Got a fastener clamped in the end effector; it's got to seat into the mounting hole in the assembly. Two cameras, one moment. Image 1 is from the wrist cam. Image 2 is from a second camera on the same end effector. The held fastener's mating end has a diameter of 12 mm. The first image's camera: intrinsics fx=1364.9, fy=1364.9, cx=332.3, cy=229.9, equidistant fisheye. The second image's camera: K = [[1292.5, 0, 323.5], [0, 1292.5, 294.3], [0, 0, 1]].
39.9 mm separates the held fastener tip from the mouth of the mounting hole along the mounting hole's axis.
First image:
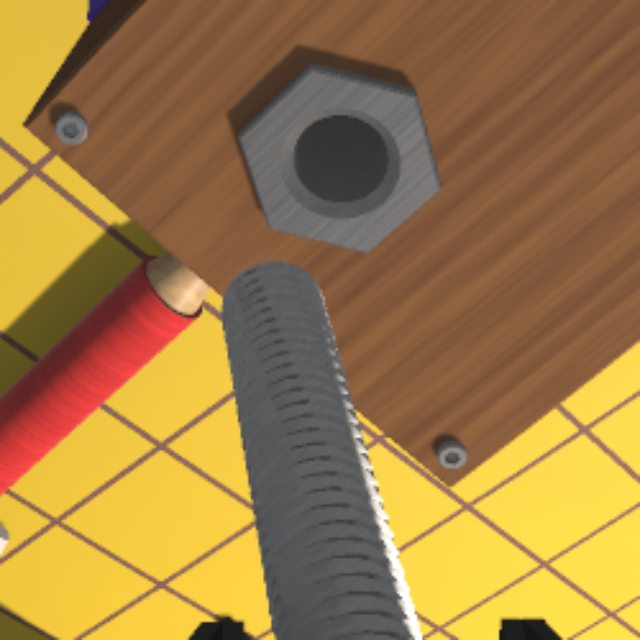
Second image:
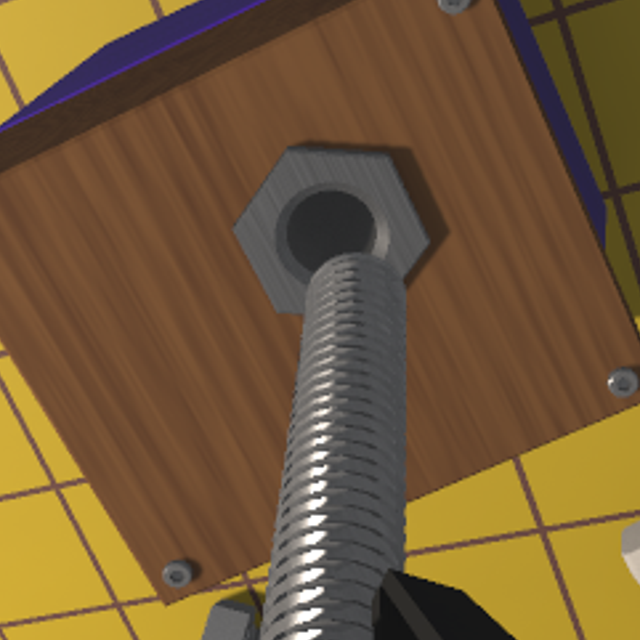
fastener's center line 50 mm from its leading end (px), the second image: (335, 595)
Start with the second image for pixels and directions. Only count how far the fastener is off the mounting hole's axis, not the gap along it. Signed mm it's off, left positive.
-2.7 mm
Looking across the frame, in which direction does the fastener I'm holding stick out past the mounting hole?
To the right.
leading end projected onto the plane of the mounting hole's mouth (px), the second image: (346, 198)
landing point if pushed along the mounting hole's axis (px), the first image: (295, 163)
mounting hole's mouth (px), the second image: (331, 237)
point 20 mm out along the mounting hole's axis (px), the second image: (334, 283)
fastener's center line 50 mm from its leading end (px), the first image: (337, 598)
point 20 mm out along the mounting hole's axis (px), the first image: (334, 227)
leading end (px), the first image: (271, 304)
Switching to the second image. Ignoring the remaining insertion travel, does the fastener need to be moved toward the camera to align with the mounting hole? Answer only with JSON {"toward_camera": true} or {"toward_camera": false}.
{"toward_camera": false}
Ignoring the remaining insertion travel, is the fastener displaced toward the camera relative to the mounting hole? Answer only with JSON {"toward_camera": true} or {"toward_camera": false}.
{"toward_camera": true}
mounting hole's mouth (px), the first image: (340, 164)
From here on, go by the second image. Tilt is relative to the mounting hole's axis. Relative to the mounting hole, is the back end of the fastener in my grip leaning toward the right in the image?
No
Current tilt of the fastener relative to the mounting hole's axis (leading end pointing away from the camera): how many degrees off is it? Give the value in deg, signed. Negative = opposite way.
-10
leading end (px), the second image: (357, 293)
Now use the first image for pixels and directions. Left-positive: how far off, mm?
6.3 mm
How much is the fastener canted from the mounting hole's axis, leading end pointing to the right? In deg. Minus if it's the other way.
-11
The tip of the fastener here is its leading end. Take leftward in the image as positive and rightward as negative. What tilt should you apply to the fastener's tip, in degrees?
-11°
